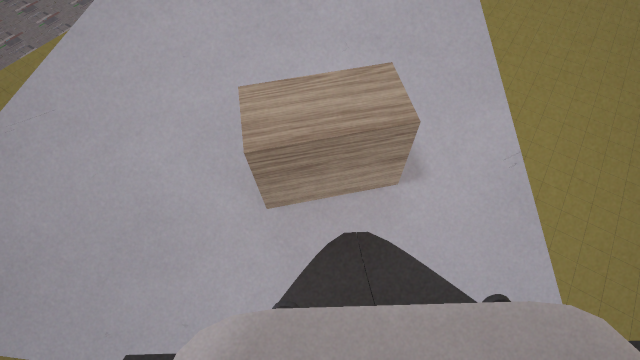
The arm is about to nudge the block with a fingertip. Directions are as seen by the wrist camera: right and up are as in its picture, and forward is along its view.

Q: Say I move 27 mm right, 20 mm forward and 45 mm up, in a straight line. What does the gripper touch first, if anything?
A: The block
